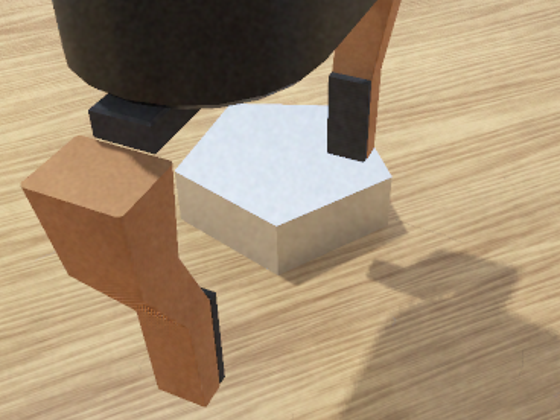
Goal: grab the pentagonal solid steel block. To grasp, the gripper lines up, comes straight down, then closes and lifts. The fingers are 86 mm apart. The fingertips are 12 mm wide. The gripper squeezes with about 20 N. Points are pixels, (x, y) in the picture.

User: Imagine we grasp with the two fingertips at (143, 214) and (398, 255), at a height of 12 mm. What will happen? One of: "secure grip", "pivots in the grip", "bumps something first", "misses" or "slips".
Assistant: slips
